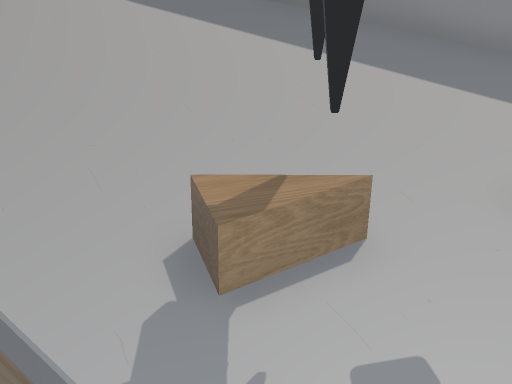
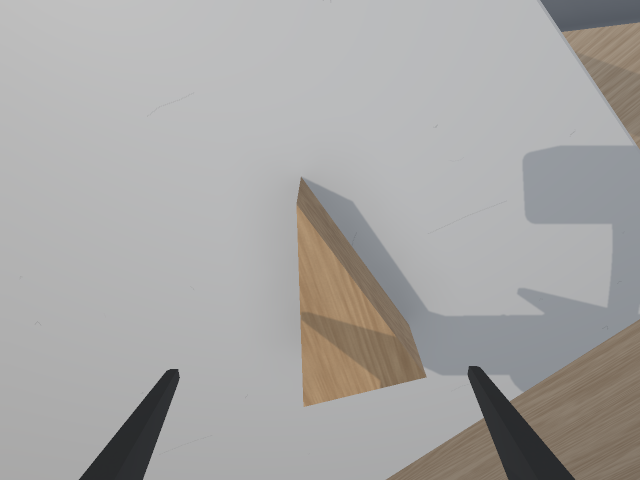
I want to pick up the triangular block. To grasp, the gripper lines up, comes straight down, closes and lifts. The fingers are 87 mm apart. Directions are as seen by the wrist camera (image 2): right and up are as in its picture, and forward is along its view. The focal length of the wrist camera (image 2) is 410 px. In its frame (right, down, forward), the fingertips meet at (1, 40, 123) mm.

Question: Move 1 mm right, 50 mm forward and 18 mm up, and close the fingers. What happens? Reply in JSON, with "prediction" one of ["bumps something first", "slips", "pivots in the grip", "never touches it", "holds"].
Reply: {"prediction": "never touches it"}

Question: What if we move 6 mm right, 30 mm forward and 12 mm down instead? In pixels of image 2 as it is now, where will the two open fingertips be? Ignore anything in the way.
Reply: (221, 380) and (453, 378)

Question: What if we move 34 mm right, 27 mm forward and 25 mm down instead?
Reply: (298, 416) and (535, 414)

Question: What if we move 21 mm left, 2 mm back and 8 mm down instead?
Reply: (106, 403) and (399, 400)

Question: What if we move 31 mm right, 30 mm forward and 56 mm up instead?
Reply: (289, 197) and (522, 194)

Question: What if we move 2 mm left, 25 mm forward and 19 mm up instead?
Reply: (197, 297) and (438, 294)

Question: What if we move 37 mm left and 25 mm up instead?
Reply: (54, 289) and (343, 285)

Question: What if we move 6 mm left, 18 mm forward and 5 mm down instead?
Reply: (180, 369) and (433, 367)
